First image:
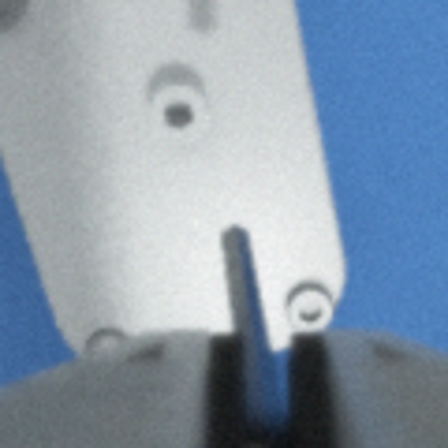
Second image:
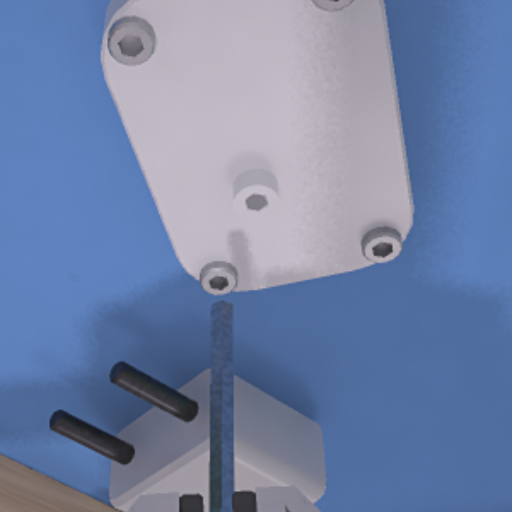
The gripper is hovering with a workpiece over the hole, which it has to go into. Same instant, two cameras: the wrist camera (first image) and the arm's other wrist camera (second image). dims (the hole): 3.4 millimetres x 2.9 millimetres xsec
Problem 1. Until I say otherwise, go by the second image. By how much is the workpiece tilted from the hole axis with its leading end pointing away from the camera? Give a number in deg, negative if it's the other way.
0

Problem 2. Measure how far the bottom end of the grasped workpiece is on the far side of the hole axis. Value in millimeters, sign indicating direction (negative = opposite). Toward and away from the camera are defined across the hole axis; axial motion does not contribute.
-4.9

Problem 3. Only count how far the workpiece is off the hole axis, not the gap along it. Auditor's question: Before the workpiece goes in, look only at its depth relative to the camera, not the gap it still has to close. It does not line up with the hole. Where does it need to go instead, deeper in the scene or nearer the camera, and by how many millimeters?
Deeper in the scene, 4.9 mm
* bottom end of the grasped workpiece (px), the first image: [234, 237]
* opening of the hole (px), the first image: [178, 115]
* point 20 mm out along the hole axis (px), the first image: [178, 170]
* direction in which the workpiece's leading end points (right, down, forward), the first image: [-0.06, -0.45, 0.89]
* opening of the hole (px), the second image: [256, 203]
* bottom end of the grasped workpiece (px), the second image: [222, 307]
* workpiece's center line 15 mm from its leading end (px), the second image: [222, 402]
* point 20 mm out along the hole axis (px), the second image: [261, 302]
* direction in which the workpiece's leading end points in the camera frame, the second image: [0.06, -0.77, 0.64]
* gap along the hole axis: 25.3 mm
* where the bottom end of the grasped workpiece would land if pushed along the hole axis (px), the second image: [219, 178]
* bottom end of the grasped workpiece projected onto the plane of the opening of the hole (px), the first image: [225, 156]
